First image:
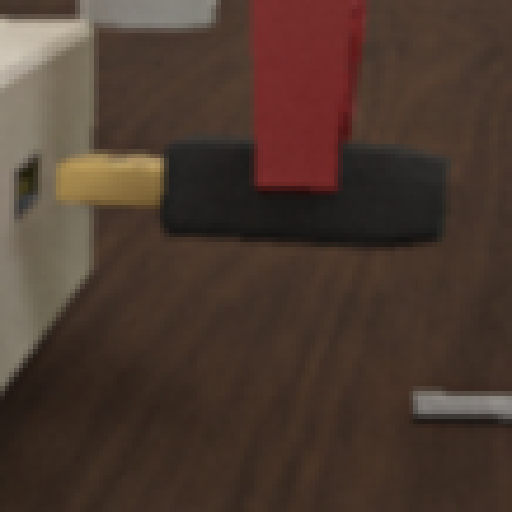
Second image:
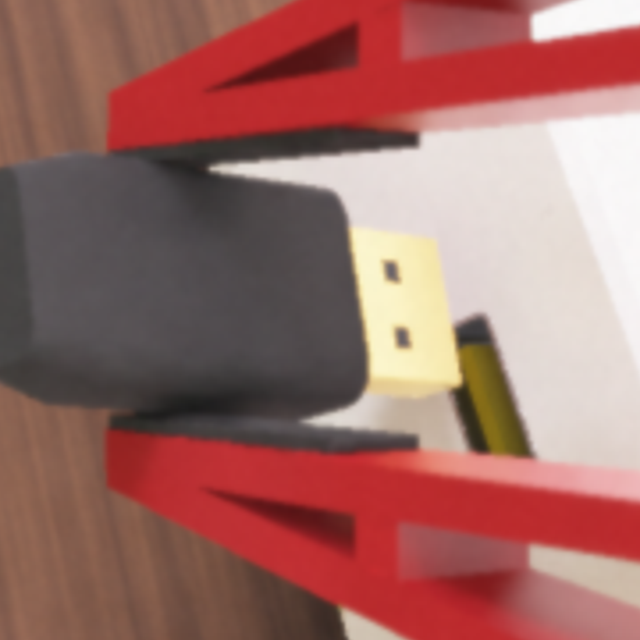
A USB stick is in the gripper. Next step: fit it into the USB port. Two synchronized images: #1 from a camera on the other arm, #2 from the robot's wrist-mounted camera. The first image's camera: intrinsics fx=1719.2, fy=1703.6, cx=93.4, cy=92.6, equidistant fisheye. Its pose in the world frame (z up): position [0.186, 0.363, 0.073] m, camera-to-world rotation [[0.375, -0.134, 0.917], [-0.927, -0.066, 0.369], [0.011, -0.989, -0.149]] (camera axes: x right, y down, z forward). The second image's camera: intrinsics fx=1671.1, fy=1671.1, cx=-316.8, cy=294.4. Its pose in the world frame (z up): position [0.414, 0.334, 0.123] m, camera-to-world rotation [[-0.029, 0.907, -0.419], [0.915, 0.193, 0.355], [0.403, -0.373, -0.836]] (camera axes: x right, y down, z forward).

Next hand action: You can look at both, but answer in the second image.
Swing the USB stick's rear end 4.8° toward the bottom of the picture, pivoting on its tip. Turn it 5.9° counterclockwise, as seen from its rear end. Move the USB stick 7 mm toward the bottom of the picture. Then push it straight in.
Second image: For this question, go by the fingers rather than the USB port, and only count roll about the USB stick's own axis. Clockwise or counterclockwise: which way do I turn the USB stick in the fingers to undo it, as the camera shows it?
clockwise
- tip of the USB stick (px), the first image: (71, 177)
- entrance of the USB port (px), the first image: (27, 185)
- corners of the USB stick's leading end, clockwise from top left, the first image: (57, 161), (86, 153), (85, 192), (55, 202)
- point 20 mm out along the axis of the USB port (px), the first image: (199, 193)
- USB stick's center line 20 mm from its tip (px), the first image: (249, 187)
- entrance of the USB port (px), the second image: (483, 399)
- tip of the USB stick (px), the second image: (427, 318)
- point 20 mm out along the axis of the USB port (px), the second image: (299, 406)
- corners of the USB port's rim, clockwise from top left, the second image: (434, 337), (484, 314), (536, 466), (483, 484)
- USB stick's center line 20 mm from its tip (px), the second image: (230, 296)
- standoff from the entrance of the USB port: 6 mm
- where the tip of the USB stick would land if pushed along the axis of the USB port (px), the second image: (483, 318)
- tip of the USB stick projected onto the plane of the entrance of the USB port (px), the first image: (15, 174)
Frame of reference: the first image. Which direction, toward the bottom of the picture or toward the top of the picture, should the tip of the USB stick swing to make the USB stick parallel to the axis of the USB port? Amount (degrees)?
down, 0.8°
